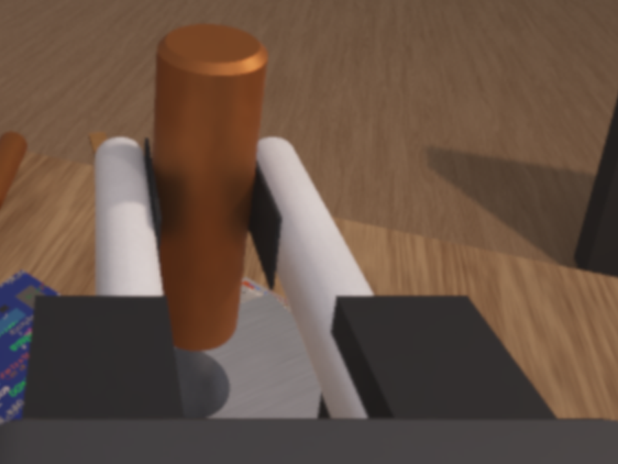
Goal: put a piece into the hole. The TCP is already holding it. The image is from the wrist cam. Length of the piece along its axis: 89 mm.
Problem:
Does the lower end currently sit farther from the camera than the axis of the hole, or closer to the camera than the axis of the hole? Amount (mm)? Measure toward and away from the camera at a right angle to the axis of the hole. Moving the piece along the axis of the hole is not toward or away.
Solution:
0.8 mm closer

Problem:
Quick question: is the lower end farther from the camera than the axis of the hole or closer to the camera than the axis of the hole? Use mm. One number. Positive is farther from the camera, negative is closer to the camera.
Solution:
-0.8

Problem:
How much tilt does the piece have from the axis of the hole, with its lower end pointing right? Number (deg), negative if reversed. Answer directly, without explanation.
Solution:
-1

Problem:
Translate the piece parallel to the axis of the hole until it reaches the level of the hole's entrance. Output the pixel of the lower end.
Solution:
[187, 383]

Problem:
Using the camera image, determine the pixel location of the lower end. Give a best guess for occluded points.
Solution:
[190, 318]

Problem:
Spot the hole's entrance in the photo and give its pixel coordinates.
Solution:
[185, 381]

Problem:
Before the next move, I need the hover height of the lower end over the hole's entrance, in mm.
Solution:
24.8

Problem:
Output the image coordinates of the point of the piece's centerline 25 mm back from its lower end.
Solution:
[196, 251]

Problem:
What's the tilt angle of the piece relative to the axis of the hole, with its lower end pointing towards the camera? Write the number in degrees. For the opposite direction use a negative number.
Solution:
-5

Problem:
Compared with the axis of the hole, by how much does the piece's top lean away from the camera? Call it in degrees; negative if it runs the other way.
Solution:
-5
